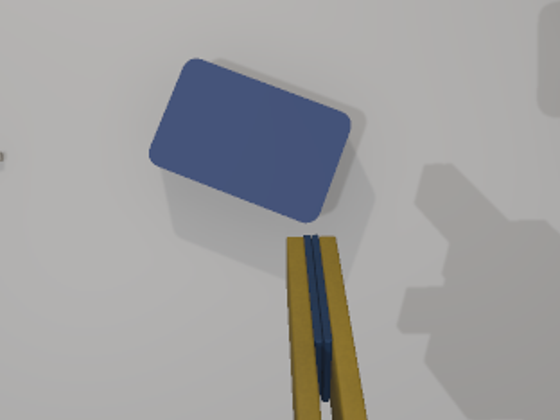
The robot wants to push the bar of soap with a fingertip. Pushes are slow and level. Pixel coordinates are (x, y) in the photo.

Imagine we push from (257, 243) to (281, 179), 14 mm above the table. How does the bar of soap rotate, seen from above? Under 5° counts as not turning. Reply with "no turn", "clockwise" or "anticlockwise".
anticlockwise
